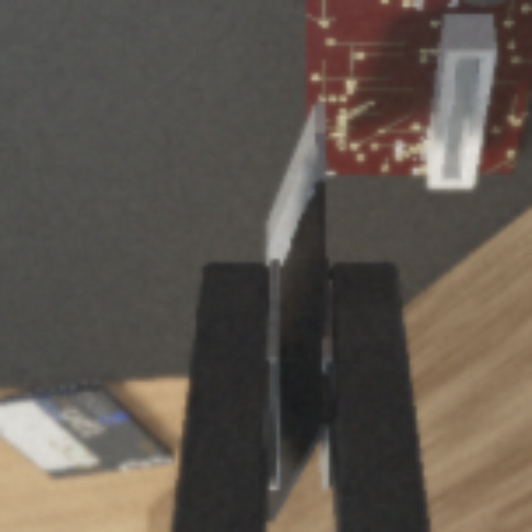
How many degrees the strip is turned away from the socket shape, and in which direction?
14° clockwise
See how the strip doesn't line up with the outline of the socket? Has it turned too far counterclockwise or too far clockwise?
clockwise
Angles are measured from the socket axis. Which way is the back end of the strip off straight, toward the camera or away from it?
Toward the camera, by 3°.
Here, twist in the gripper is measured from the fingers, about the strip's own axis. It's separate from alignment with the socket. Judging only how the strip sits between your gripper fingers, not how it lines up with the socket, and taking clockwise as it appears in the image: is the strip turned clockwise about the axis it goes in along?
Yes
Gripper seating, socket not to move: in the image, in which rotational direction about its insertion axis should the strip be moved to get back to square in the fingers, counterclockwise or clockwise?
Counterclockwise
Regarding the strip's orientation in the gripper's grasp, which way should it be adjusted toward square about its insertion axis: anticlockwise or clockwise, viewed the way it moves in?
Anticlockwise
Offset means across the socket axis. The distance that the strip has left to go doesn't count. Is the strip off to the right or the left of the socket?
It's off to the left.
